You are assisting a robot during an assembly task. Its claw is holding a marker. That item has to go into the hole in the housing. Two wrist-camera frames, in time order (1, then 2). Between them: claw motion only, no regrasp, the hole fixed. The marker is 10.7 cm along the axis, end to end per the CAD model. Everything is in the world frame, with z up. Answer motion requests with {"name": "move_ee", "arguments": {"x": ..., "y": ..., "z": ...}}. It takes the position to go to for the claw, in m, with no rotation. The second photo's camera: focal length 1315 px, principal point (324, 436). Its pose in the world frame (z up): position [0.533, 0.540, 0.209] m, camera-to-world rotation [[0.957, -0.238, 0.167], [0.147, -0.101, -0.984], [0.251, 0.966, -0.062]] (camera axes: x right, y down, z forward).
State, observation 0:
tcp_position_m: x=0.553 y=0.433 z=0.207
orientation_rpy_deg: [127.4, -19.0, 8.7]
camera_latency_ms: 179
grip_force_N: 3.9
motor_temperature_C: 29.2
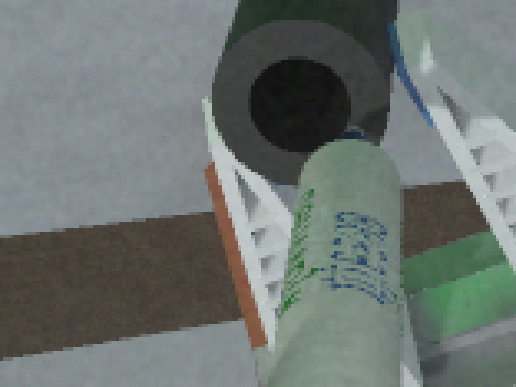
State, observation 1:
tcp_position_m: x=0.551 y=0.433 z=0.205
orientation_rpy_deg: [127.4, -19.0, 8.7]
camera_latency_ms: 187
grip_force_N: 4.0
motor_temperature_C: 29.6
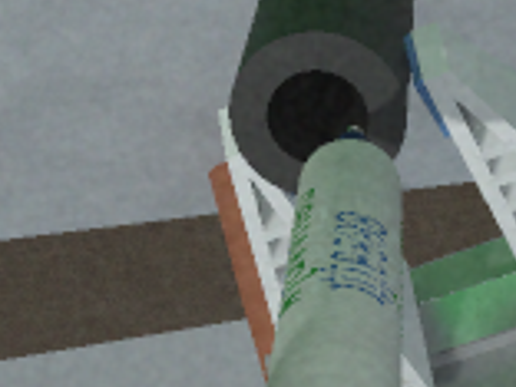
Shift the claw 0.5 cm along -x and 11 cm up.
{"name": "move_ee", "arguments": {"x": 0.546, "y": 0.433, "z": 0.315}}

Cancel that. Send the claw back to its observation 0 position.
{"name": "move_ee", "arguments": {"x": 0.553, "y": 0.433, "z": 0.207}}

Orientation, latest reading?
[127.4, -19.0, 8.7]
